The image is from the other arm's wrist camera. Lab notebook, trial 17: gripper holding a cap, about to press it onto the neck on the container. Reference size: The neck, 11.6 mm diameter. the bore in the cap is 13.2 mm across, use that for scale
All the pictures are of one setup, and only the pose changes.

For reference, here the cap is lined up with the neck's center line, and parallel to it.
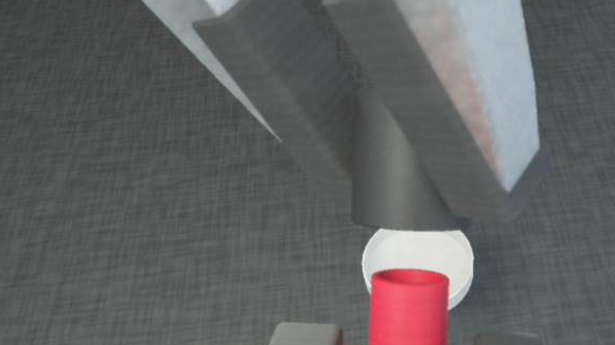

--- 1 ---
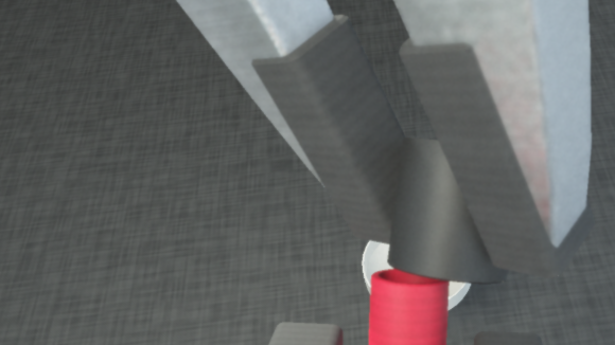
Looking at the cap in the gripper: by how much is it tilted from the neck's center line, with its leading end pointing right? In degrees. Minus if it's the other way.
-5

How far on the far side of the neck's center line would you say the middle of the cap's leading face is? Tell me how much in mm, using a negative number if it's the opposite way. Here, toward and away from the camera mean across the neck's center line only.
-0.2
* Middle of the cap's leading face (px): (446, 271)
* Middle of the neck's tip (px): (410, 276)

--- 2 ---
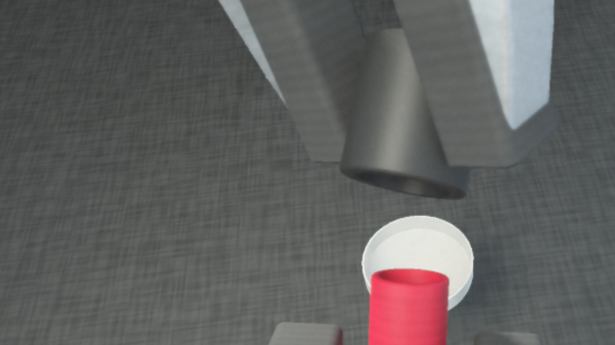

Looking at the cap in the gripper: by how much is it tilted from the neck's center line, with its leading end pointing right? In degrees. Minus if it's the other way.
-9

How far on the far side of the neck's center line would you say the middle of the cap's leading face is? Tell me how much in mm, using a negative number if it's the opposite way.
-4.6
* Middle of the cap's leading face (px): (402, 185)
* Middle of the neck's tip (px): (410, 276)

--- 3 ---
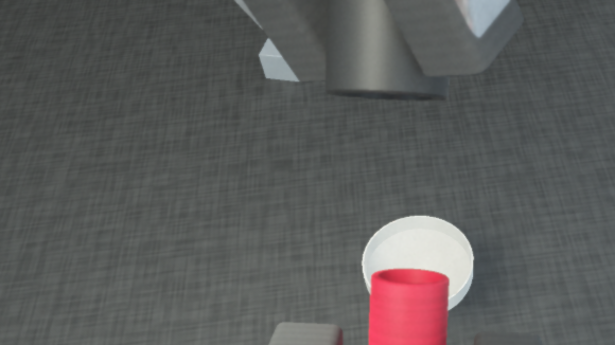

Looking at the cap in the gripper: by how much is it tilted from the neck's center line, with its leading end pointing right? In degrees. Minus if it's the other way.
0

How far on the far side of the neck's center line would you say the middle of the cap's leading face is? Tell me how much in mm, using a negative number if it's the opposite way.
2.6
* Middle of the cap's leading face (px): (387, 96)
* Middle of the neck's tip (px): (410, 276)

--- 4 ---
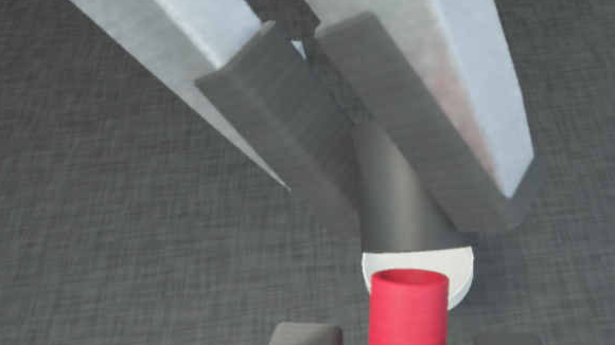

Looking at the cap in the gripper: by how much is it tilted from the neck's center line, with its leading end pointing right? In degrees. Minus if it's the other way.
6

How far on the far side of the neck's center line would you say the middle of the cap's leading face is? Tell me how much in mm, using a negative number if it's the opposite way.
1.6
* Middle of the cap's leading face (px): (421, 248)
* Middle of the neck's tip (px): (410, 276)

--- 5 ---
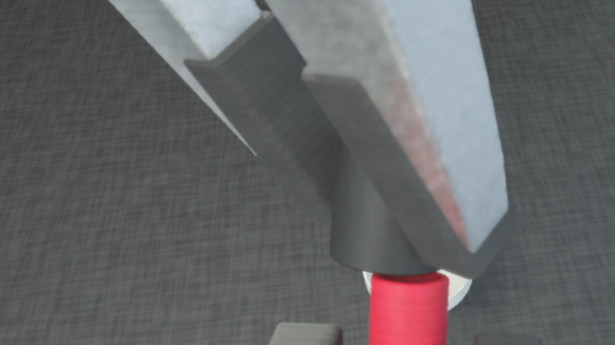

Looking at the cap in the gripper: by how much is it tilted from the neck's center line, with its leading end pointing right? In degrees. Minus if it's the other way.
-4

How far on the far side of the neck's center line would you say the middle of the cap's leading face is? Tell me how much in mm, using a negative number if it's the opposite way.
3.5
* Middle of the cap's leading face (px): (387, 258)
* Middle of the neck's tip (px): (410, 276)

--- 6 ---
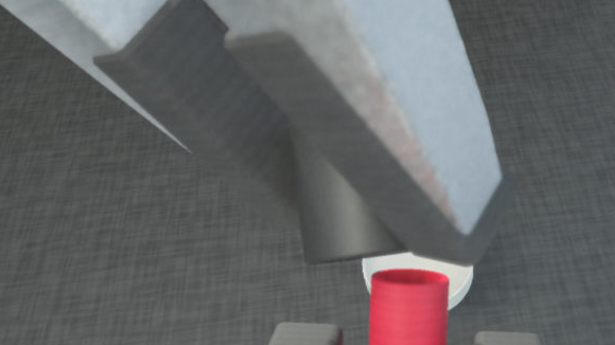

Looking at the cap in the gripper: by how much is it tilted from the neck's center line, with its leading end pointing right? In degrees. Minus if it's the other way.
10

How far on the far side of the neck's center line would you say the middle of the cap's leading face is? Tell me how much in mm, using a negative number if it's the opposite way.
-10.8
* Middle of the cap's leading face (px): (374, 256)
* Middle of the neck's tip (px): (410, 276)

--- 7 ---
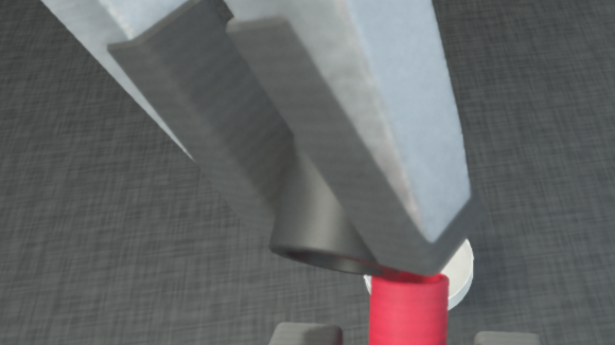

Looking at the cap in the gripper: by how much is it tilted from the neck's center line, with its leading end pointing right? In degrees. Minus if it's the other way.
-9

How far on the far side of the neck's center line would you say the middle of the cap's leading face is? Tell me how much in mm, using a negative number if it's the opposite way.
-8.3
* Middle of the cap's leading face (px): (335, 263)
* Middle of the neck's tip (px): (410, 276)
